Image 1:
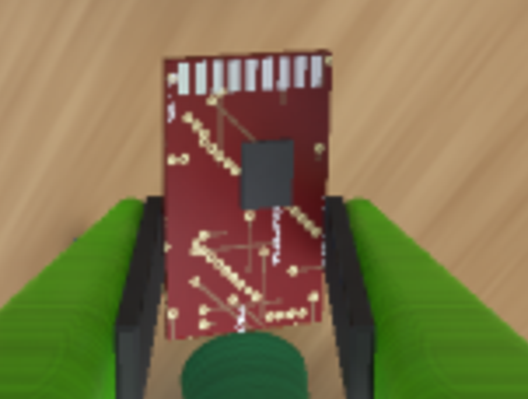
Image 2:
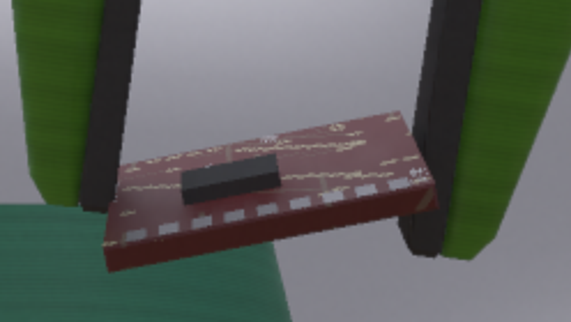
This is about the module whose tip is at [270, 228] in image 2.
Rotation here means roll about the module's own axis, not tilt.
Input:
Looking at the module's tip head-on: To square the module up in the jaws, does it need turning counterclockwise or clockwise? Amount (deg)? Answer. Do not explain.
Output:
19° clockwise

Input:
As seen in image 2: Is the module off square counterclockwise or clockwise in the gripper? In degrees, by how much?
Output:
19° counterclockwise

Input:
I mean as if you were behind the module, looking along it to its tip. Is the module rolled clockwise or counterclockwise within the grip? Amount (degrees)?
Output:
19° clockwise
